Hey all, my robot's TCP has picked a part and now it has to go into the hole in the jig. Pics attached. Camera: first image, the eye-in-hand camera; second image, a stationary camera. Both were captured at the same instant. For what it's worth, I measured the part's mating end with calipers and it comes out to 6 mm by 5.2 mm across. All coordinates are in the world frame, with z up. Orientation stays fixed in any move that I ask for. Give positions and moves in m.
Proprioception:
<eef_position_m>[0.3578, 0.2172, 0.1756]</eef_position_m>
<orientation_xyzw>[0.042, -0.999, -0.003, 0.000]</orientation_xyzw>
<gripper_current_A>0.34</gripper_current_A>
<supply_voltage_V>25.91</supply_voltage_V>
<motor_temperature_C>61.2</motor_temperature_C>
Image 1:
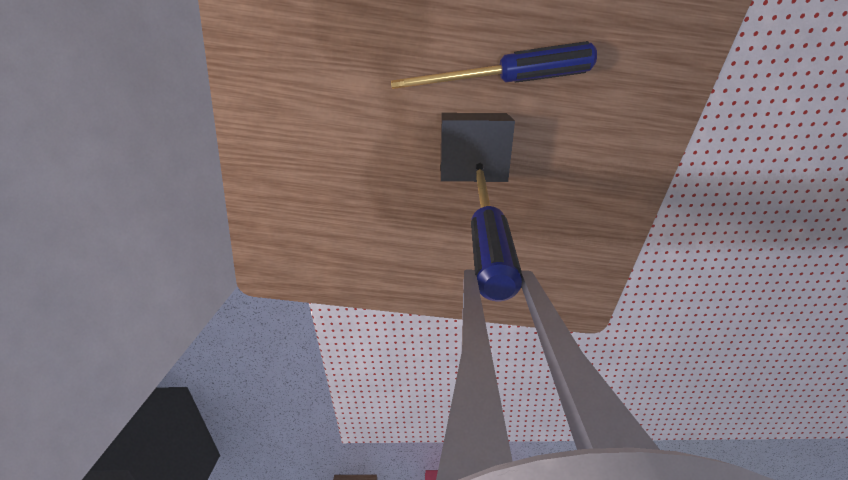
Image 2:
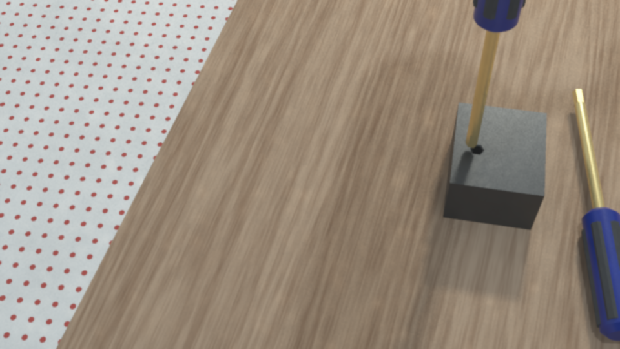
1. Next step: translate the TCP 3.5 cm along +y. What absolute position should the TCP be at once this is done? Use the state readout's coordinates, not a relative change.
[0.3578, 0.2522, 0.1756]

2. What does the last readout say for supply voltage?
25.91 V
